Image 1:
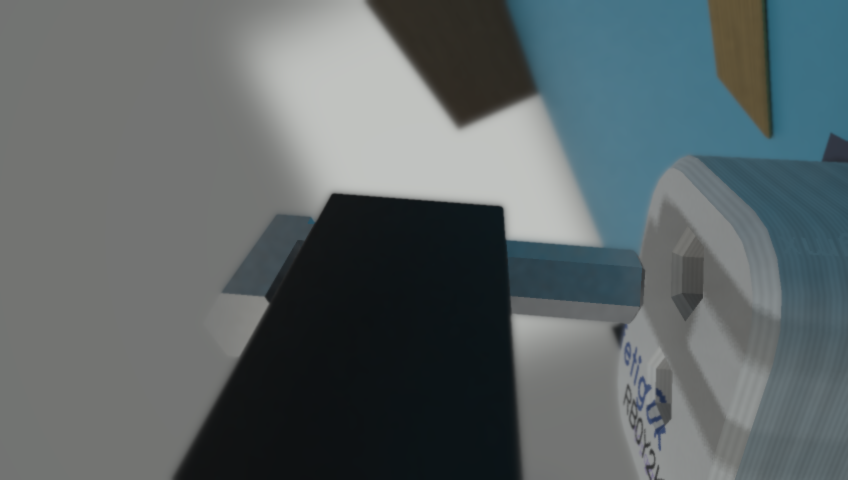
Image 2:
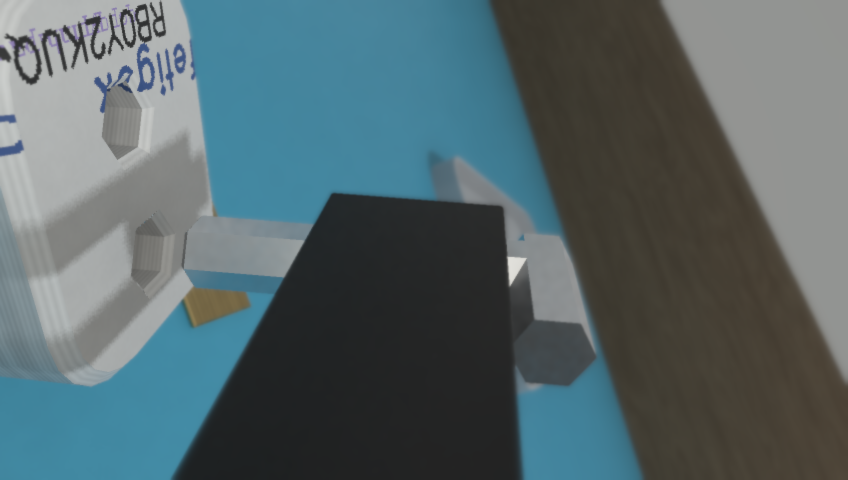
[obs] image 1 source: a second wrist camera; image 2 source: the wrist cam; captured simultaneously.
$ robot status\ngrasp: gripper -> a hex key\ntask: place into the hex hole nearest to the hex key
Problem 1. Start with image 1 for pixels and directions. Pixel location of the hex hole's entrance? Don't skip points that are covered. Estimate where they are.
[686, 273]
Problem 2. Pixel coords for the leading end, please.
[636, 287]
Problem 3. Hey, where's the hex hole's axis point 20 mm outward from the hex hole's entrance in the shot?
[532, 265]
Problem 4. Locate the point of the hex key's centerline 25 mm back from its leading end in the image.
[444, 271]
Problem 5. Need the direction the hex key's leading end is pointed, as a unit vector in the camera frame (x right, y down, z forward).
[1.00, 0.08, -0.04]
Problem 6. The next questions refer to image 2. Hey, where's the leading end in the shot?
[194, 251]
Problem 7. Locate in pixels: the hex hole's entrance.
[154, 254]
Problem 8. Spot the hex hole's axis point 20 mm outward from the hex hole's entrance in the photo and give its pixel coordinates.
[296, 266]
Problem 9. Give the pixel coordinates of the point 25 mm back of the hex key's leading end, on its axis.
[379, 266]
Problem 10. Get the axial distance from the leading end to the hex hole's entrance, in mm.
7
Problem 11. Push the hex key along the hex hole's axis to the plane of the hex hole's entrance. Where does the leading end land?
[147, 246]
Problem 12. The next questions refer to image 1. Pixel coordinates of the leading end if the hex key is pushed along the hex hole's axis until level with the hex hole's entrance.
[686, 289]
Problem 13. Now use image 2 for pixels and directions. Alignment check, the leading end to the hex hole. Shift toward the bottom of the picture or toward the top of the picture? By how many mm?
1 mm down
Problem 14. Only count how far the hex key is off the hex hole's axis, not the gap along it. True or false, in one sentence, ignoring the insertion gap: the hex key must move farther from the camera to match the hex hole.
True, it must move farther from the camera.
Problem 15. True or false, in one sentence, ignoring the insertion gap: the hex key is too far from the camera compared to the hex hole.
False, it is not too far from the camera.
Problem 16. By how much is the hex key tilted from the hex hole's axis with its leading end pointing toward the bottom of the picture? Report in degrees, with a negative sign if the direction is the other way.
0
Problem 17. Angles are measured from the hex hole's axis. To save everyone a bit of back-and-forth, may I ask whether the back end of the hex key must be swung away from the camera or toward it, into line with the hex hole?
Toward
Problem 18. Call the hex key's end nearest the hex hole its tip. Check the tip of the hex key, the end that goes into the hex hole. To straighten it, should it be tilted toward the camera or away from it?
Away from it
